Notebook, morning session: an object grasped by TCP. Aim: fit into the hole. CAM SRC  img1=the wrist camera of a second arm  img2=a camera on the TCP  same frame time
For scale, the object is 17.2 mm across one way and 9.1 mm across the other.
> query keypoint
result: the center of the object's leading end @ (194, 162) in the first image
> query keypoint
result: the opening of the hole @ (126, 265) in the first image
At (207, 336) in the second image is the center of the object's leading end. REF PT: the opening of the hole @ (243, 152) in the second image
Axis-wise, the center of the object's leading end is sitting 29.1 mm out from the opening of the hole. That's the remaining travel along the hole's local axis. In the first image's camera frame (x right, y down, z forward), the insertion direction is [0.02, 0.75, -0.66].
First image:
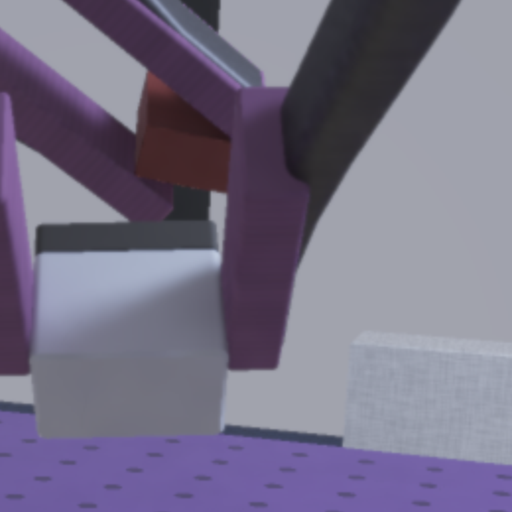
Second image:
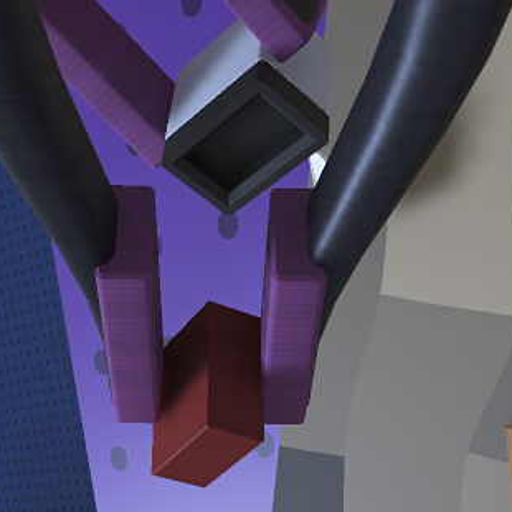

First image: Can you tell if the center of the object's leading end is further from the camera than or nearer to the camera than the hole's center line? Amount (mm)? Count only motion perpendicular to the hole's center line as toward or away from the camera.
6.3 mm further
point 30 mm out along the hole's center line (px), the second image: (226, 288)

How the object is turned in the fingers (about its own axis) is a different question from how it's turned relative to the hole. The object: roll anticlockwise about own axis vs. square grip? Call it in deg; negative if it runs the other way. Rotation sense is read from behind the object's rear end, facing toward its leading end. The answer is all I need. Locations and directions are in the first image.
-29

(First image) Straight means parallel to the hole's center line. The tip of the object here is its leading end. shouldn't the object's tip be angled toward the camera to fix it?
no

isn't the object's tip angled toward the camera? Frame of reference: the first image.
yes

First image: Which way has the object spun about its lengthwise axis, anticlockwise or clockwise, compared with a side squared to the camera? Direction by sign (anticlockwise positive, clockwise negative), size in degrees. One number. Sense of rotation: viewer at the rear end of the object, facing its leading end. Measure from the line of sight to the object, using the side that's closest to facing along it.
15
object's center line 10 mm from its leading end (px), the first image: (194, 130)

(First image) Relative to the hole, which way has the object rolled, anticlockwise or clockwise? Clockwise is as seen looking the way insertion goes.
anticlockwise
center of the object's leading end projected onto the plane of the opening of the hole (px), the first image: (205, 295)
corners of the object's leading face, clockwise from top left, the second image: (208, 299), (262, 317), (206, 370), (155, 354)
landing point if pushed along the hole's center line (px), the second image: (224, 206)

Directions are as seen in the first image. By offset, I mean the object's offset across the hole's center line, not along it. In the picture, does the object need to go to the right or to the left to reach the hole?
It needs to go to the left.

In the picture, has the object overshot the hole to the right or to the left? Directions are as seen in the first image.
It has overshot to the right.

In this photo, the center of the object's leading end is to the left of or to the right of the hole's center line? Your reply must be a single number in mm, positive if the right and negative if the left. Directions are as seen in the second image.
-1.9
